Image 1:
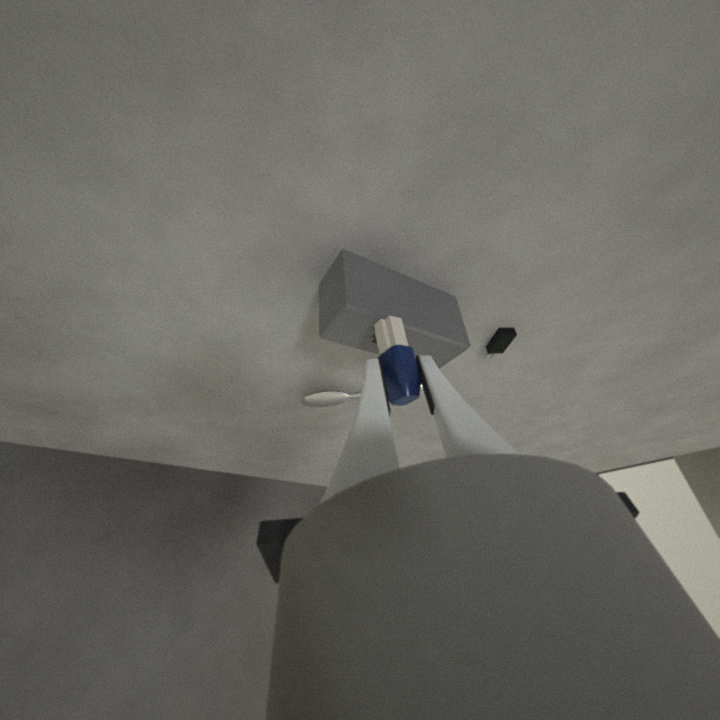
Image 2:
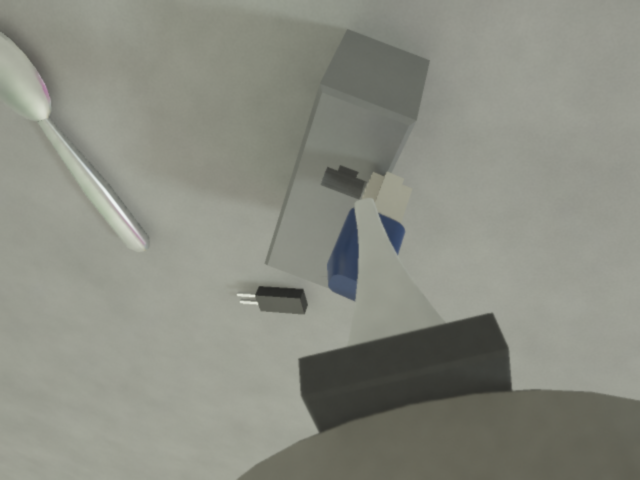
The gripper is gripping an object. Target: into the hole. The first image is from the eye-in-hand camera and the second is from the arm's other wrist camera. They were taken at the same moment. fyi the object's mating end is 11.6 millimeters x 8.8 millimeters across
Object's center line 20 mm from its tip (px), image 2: x=369, y=240
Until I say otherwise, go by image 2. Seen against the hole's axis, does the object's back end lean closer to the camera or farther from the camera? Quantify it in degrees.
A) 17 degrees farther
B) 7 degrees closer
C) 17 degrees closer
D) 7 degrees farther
D
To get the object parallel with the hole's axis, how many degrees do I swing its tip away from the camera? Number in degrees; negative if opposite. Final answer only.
7
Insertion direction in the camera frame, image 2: [0.25, -0.67, 0.70]
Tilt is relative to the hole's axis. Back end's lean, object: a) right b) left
b
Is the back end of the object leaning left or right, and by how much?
Left, 4°
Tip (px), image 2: x=389, y=187
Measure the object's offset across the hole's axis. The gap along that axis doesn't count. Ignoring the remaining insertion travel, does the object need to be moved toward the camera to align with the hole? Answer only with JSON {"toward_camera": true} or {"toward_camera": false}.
{"toward_camera": false}
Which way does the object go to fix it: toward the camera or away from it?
Away from the camera, 5.5 mm.
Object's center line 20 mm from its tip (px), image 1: x=396, y=364
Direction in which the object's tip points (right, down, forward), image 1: [-0.16, -0.89, 0.43]
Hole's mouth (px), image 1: x=383, y=337
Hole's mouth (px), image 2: x=343, y=183
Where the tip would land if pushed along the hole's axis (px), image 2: x=390, y=181
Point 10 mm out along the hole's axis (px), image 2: x=335, y=205
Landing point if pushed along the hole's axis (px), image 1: x=386, y=318
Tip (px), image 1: x=387, y=323
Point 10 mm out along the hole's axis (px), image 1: x=386, y=354
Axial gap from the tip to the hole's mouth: 2.8 mm
